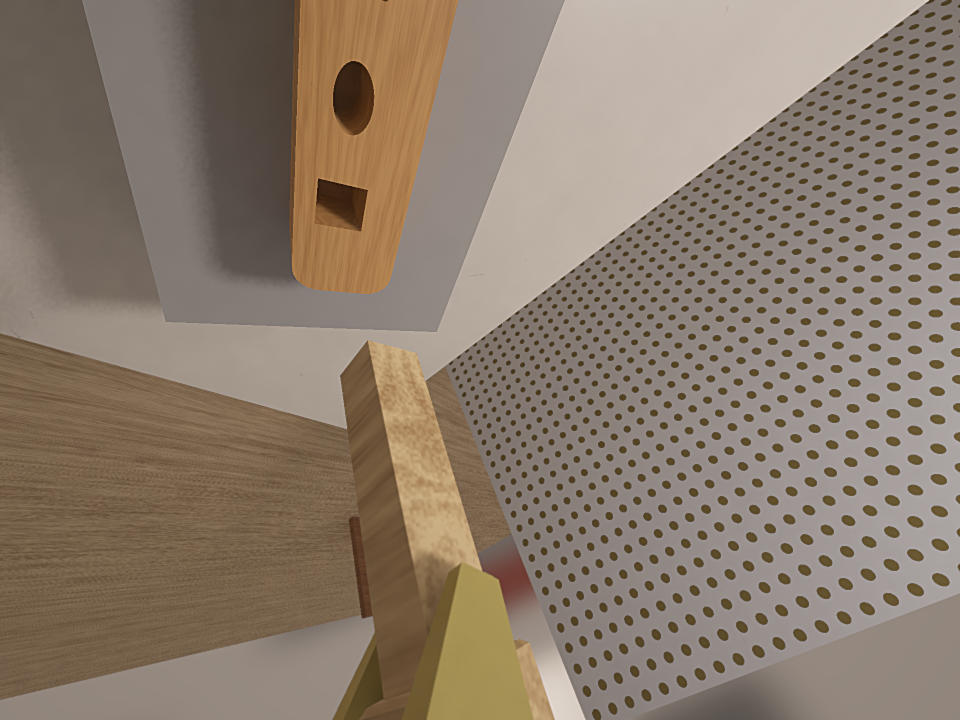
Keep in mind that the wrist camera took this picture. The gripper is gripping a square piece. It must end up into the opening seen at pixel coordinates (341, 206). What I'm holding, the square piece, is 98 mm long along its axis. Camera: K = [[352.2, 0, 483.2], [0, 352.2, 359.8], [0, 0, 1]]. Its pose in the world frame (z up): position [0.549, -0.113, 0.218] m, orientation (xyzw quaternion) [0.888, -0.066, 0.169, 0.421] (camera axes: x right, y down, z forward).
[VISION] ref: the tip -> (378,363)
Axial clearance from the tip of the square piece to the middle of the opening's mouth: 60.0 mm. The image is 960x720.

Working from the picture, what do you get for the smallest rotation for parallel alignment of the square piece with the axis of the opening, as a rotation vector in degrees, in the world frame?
[-3, 1, 0]

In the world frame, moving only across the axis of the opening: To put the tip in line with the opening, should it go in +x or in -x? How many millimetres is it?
+x, 1.0 mm

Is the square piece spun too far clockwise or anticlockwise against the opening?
clockwise

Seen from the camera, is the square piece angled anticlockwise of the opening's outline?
No

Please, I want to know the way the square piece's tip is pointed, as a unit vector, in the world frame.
[0.03, 0.06, -1.00]

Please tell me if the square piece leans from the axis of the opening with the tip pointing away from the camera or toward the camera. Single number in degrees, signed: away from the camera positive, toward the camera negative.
-3

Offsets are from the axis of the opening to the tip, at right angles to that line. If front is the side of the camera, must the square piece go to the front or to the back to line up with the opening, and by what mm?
To the front, 15.1 mm.

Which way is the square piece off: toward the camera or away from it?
Away from the camera, 15.1 mm.

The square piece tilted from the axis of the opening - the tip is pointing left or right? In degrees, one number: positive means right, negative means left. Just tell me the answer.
+1

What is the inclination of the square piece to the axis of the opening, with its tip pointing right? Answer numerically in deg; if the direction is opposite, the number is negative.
+1

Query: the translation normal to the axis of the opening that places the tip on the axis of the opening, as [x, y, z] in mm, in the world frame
[1.0, 15.1, 0.0]

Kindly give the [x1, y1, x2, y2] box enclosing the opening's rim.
[314, 178, 367, 231]

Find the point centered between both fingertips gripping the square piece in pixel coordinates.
(434,600)

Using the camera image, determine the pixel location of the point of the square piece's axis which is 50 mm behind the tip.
(421,558)

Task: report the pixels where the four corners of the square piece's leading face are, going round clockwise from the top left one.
(367,338), (416,352), (388,383), (339,374)

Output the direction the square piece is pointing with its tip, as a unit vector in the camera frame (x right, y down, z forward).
[-0.33, -0.77, 0.55]

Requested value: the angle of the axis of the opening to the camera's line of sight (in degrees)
26 degrees

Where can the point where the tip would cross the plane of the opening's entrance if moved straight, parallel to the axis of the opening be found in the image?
(349,246)

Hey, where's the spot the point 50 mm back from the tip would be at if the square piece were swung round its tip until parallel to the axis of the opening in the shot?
(426,552)
